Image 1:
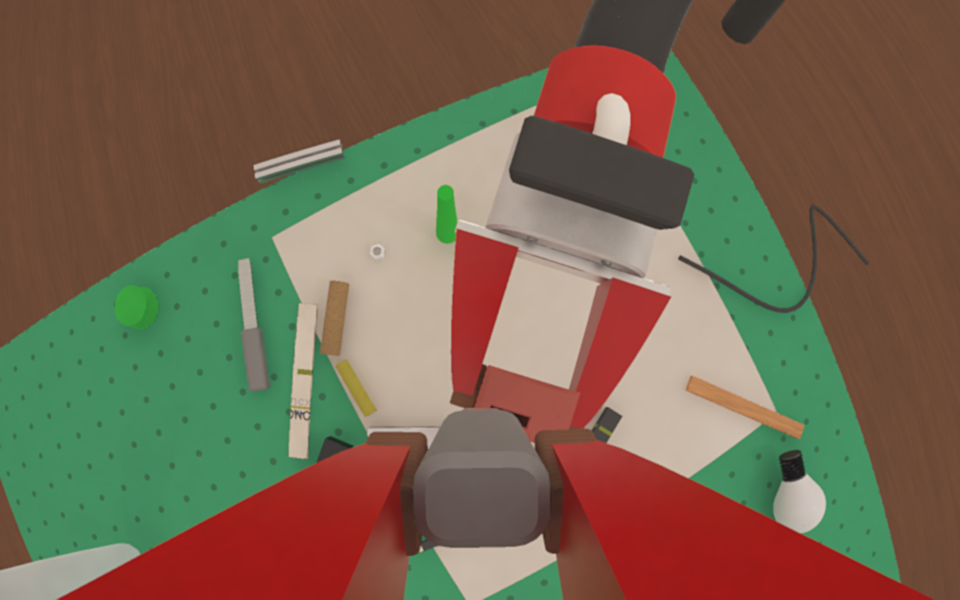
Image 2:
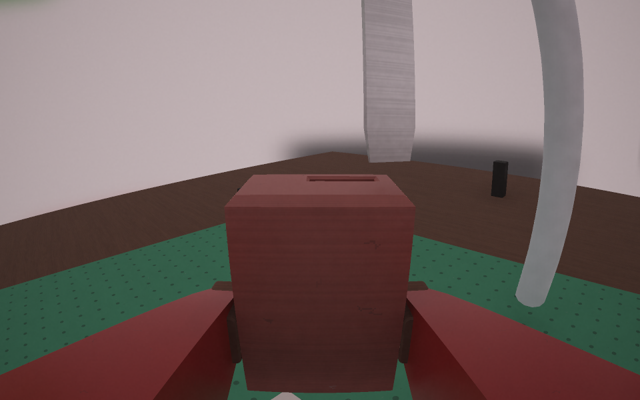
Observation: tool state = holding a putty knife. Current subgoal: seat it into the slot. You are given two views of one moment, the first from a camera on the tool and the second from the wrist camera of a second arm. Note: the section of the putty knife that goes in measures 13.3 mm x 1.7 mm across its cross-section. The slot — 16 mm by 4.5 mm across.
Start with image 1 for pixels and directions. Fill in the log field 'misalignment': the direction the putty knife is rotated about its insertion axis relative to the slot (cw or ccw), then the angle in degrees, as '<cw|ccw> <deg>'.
ccw 18

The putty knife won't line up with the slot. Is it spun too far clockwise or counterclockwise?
It's spun 18° too far counterclockwise.

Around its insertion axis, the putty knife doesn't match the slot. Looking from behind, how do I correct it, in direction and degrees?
Clockwise by 18°

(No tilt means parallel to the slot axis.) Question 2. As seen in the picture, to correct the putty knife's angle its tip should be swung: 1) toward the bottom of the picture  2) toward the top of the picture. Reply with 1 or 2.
1

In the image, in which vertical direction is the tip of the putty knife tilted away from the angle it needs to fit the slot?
Up

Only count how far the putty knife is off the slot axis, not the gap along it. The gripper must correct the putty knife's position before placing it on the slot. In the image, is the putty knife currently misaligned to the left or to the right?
To the left

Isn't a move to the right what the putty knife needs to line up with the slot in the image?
Yes

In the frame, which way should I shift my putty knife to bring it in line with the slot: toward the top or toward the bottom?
bottom

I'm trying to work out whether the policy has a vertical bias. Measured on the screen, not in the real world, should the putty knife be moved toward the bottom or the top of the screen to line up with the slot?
Bottom

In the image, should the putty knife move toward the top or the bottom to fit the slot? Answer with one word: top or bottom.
bottom
